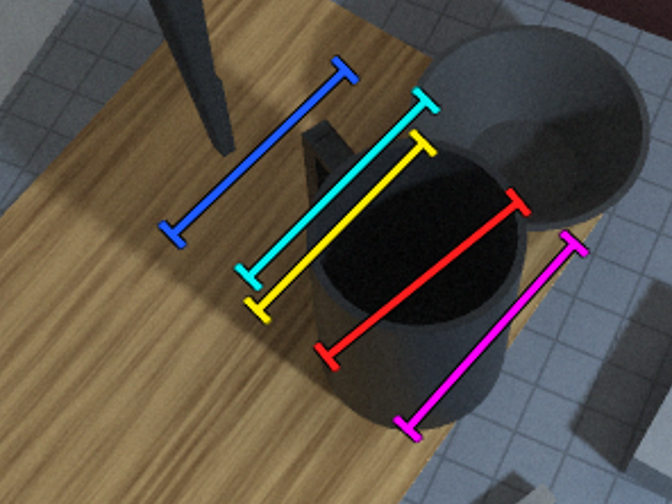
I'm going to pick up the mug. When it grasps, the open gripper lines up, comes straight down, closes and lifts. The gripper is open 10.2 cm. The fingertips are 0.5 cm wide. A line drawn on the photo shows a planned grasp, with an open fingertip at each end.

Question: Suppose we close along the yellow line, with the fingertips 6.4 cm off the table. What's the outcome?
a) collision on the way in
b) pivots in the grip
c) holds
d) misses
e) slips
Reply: c
